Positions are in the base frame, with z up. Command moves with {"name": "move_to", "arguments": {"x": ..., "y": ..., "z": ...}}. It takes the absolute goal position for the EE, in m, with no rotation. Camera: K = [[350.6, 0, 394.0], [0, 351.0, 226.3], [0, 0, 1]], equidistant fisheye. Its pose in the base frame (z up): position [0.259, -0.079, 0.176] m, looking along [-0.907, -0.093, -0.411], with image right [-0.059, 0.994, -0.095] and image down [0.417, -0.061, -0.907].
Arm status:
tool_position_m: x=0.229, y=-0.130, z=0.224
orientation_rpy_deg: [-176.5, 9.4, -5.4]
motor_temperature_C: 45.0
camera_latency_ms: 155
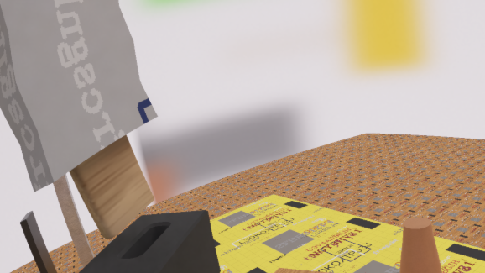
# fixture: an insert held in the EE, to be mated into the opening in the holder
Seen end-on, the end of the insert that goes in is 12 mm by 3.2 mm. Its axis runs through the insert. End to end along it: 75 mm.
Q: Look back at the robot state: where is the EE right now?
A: x=0.229, y=-0.130, z=0.224
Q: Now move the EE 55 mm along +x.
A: {"name": "move_to", "arguments": {"x": 0.284, "y": -0.130, "z": 0.224}}
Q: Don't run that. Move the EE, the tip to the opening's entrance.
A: {"name": "move_to", "arguments": {"x": 0.229, "y": -0.128, "z": 0.220}}
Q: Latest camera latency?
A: 155 ms
